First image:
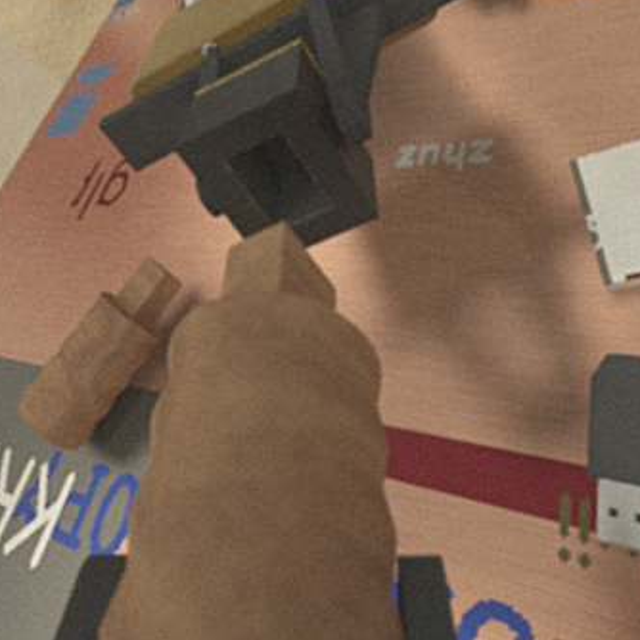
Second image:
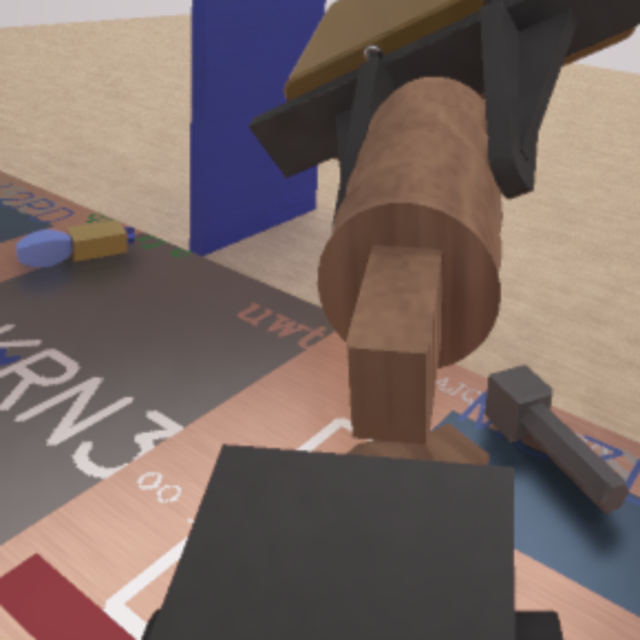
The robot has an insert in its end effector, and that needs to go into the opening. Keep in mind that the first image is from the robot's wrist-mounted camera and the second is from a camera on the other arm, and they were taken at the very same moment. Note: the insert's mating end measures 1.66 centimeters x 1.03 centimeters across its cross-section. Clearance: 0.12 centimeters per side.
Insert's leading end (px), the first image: (283, 265)
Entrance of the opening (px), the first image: (278, 184)
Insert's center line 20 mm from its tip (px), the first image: (276, 370)
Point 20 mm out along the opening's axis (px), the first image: (270, 254)
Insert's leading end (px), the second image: (388, 397)
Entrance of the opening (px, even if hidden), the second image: (373, 563)
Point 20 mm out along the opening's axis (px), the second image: (398, 398)
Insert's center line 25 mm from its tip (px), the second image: (411, 271)
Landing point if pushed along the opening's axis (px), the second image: (358, 572)
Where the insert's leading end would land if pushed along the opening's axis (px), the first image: (291, 188)
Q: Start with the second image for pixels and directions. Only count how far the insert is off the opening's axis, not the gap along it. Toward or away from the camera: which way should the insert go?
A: Toward the camera
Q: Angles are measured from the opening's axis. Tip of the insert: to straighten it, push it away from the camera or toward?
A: Away
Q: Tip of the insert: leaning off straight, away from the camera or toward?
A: Toward
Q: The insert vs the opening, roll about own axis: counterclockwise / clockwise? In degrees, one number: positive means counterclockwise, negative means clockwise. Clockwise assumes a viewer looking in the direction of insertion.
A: 0
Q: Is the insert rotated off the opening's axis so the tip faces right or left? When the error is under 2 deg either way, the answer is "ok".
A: ok
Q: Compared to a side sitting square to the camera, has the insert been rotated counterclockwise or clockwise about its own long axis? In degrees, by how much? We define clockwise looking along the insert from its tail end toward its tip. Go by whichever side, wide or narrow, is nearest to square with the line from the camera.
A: 9 deg clockwise
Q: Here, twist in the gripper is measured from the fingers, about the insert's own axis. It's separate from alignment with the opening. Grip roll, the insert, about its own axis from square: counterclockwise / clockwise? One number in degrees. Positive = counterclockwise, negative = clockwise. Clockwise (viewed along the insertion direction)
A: 29
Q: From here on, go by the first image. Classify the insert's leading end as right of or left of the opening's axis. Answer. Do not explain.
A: Right
